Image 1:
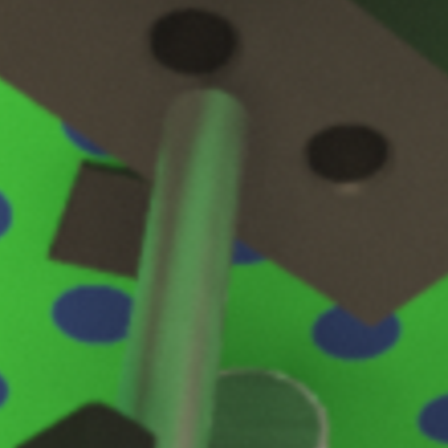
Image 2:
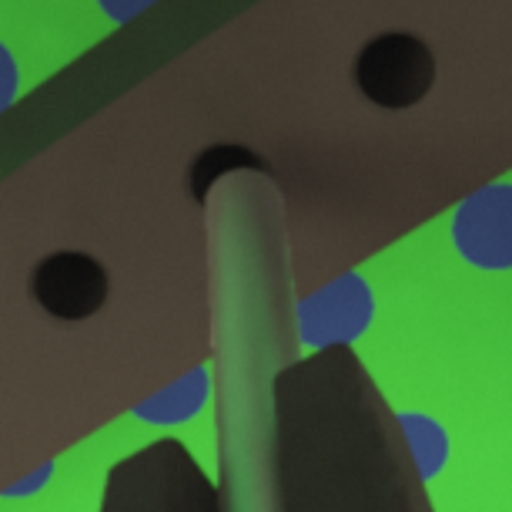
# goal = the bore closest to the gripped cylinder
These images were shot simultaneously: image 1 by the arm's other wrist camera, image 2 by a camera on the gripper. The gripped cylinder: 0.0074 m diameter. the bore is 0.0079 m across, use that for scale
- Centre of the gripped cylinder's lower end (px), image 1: x=208, y=119
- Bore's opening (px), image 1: x=192, y=47
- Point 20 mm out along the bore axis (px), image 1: x=189, y=199
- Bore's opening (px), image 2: x=228, y=183
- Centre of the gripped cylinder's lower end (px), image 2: x=244, y=203
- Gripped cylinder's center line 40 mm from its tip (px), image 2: x=266, y=456
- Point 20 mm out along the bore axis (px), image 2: x=231, y=263
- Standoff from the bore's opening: 8.7 mm
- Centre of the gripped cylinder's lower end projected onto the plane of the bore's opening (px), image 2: x=242, y=171
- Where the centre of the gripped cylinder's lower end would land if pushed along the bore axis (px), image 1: x=208, y=56
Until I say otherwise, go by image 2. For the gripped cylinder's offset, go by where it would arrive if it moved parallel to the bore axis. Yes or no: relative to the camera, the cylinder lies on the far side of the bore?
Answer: No
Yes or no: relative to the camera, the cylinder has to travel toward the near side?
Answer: No
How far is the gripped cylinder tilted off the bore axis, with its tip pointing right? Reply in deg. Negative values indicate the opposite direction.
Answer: -1
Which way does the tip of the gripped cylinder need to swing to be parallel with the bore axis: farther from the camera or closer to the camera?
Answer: Farther
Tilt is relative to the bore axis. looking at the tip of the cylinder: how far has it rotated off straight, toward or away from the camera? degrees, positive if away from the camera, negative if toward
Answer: -6°
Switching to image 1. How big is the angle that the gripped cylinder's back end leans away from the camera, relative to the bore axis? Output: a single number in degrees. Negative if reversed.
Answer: +2
